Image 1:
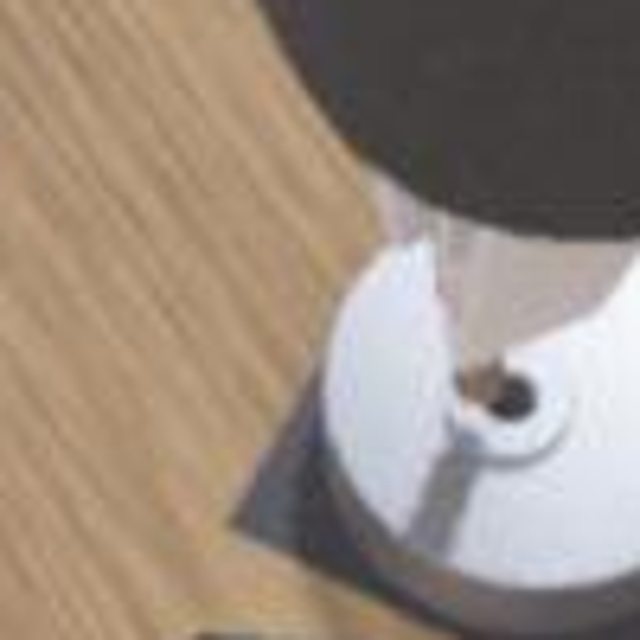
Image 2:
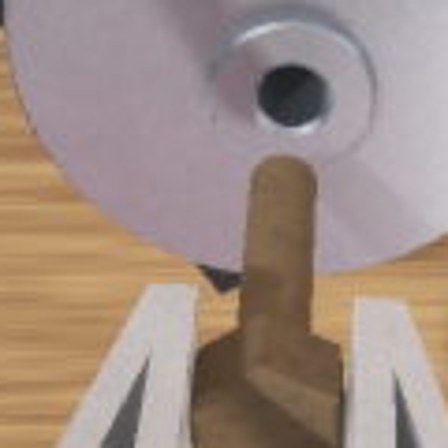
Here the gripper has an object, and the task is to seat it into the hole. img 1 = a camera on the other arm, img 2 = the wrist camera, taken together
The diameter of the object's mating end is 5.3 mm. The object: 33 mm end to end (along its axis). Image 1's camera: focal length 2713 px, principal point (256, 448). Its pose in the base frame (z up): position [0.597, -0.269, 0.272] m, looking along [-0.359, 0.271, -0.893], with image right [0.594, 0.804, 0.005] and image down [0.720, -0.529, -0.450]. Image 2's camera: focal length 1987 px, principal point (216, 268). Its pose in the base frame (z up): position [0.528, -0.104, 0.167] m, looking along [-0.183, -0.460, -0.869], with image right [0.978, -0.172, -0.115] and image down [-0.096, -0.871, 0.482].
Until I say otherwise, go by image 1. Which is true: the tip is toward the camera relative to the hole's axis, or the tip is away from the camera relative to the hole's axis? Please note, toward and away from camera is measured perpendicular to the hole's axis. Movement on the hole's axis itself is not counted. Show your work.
Image 1: tip at (477, 383), hole at (509, 396)
Image 2: tip at (283, 183), hole at (291, 99)
Let g be the gap along the axis, d the offset away from image 1's camera, and s the offset to the right in image 1
s ≈ -3.5 mm
In image 1 it looks 0.9 mm out along the axis: 0.4 g + 0.92 d + 0.01 s = 0.9
In image 2 it looks 6.7 mm out along the axis: 0.47 g - 0.46 d - 0.75 s = 6.7
Solving: g = 6.8 mm, d = -1.9 mm
Answer: Toward
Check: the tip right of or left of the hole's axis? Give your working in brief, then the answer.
Tip at (477, 383), hole at (509, 396)
Gap along the axis ≈ 6.7 mm
Pushed straight in, it lands at (474, 409)
Its miss has a component of 33.4 px left
Scale that way ≈ 9.55 px/mm
Offset = 33.4 / 9.55 = 3.5 mm
Answer: Left
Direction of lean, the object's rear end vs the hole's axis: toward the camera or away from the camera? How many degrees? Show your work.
If it were straight, the object would be seen about 24° from end-on
It's seen about 24° from end-on
Its rear end leans 24 - 24 = 0°
Answer: 0 degrees
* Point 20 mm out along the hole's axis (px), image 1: (519, 315)
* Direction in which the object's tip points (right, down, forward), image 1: [0.04, 0.38, 0.93]
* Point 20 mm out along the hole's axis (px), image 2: (282, 230)
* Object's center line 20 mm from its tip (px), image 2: (273, 327)
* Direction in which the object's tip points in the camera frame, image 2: [0.06, -0.55, 0.83]
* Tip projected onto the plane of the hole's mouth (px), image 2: (286, 142)
